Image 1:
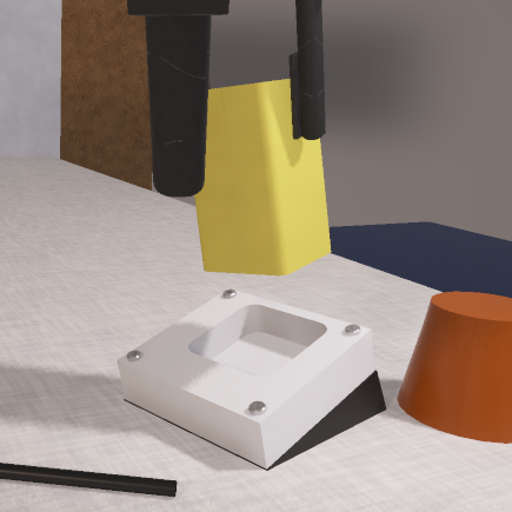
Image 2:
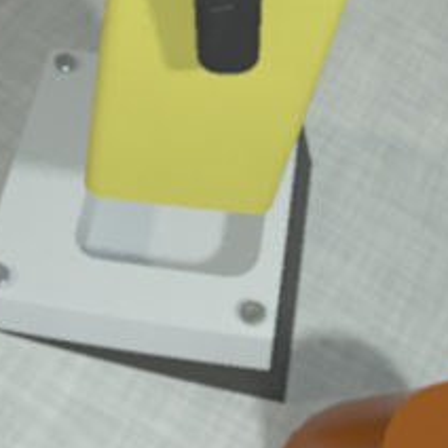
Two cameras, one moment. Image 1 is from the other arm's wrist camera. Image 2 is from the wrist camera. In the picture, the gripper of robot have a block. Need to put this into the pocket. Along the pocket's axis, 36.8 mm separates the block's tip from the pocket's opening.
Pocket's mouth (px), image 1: [257, 337]
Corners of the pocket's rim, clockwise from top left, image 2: [108, 106], [277, 126], [256, 280], [68, 254]
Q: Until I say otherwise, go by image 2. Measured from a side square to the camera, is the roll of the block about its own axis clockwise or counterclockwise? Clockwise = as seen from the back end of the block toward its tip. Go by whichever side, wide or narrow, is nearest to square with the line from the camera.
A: Counterclockwise
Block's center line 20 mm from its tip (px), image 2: [195, 69]
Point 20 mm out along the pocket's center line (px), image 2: [174, 144]
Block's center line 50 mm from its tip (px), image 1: [254, 138]
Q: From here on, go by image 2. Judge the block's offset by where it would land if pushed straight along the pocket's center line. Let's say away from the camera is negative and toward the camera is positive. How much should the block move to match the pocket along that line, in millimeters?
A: -9.2 mm
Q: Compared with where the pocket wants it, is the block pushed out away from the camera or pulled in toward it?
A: Pulled in
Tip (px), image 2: [180, 133]
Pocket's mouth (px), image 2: [177, 188]
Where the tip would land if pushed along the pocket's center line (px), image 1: [278, 338]
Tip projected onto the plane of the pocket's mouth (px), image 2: [186, 218]
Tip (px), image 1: [267, 260]
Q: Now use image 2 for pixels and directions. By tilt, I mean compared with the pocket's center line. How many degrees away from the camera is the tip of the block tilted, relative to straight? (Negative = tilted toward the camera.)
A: -5°
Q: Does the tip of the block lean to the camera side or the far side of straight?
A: It leans to the camera side, by 5°.
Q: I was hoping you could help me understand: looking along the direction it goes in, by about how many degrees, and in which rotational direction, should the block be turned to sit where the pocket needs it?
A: 8° clockwise
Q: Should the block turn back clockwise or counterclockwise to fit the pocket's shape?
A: clockwise
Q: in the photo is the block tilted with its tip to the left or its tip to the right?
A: left
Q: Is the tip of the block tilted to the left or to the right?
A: The tip is tilted to the left.
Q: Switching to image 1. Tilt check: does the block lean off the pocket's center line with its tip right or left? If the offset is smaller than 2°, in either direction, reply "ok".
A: ok
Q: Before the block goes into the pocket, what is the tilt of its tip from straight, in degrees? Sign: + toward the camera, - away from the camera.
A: +12°
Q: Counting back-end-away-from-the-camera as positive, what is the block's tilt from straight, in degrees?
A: 12 degrees
